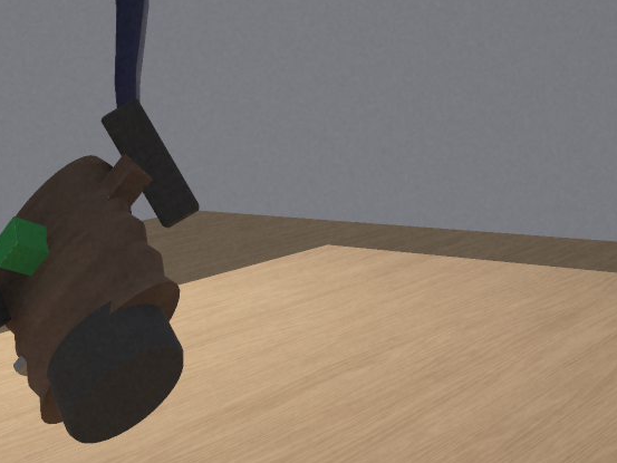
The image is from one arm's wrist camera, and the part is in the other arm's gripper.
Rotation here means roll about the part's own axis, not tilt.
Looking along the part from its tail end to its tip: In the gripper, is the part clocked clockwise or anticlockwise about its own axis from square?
clockwise
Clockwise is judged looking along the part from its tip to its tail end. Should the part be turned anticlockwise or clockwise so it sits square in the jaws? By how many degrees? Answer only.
clockwise, 27°
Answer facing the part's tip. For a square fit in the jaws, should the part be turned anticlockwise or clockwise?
clockwise
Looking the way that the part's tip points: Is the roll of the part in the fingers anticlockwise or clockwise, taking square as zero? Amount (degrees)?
clockwise, 27°
